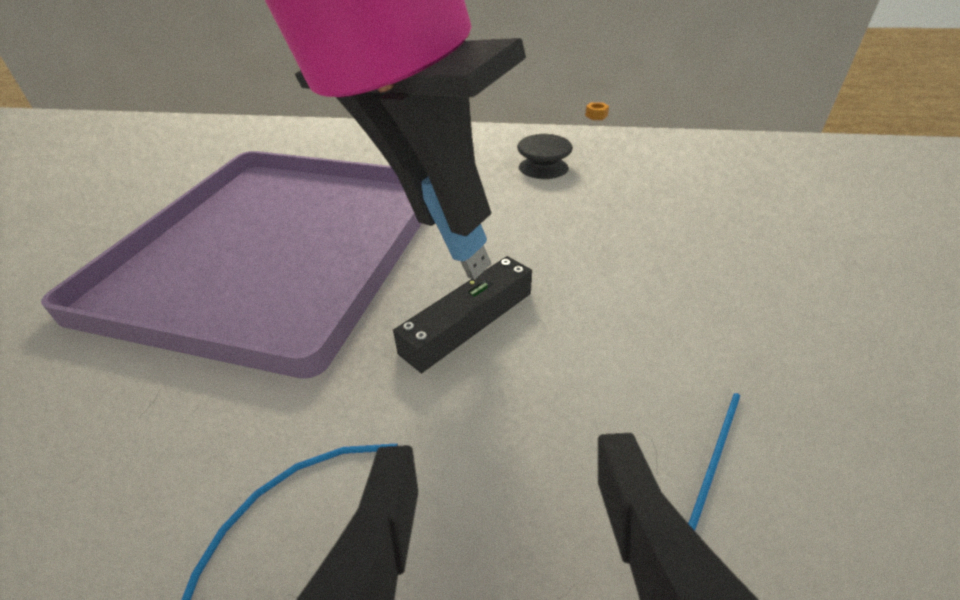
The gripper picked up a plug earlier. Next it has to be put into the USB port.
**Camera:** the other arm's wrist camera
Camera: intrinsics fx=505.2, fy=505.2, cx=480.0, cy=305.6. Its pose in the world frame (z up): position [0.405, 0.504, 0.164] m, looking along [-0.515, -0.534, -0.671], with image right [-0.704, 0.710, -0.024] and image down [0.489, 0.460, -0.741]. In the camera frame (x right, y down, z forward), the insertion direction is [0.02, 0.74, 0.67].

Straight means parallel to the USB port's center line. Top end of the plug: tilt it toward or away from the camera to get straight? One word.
toward

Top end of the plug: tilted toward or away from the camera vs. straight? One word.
away

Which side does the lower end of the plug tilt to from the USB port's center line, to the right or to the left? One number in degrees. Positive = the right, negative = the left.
+18.8

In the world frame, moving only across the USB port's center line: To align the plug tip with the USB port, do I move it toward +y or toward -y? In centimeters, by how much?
+y, 0.02 cm

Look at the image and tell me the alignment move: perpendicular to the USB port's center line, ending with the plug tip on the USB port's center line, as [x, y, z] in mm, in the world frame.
[0.2, 0.2, 0.0]

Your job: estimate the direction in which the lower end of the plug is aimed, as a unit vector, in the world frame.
[-0.19, 0.27, -0.94]

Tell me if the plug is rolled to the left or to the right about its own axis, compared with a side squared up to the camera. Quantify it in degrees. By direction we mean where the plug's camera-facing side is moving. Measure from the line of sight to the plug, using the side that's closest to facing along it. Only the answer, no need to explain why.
right, 33.4 degrees

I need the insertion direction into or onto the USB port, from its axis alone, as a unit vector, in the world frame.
[0.00, 0.00, -1.00]
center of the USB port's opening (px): (480, 287)
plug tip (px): (479, 270)
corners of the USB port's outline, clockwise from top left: (466, 292), (486, 279), (494, 283), (474, 297)
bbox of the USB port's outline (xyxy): [466, 279, 494, 297]
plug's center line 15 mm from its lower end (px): (467, 243)
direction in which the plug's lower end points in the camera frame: [0.35, 0.73, 0.59]
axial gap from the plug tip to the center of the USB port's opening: 0.97 cm
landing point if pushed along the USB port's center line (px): (480, 287)
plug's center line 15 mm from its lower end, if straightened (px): (479, 242)
